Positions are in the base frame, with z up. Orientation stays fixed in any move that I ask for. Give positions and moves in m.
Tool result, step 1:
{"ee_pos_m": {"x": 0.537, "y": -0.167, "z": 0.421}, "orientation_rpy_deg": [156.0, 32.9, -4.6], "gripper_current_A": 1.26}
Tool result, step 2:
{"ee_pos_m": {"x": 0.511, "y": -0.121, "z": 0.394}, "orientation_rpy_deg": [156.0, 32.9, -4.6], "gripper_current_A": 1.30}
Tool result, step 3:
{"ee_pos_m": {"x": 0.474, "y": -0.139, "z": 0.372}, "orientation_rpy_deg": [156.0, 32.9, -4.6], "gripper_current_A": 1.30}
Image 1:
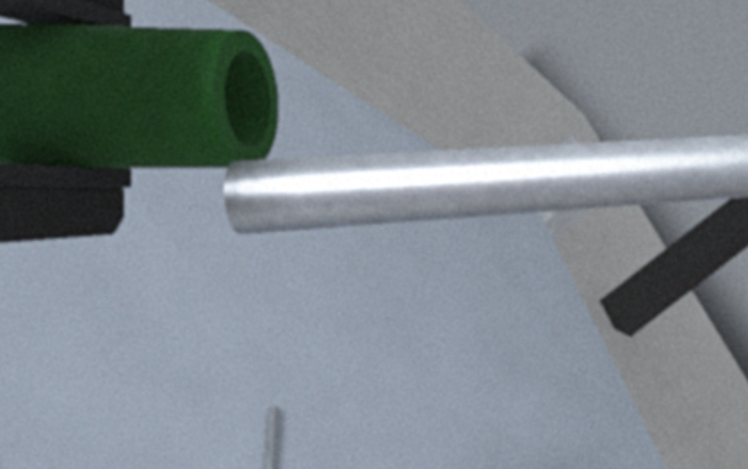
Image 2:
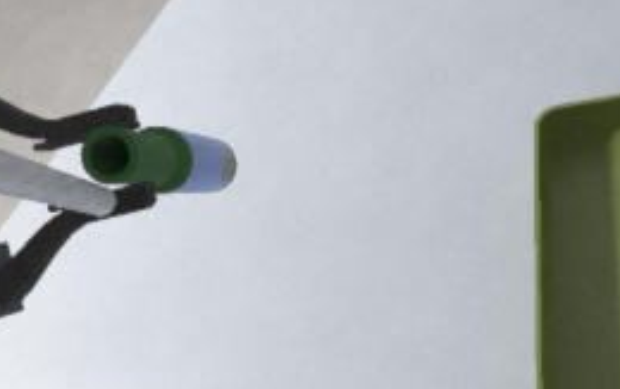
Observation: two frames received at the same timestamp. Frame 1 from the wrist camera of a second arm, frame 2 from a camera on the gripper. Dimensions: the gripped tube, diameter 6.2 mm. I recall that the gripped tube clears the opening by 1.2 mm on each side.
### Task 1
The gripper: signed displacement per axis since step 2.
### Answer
{"x": -0.037, "y": -0.018, "z": -0.022}
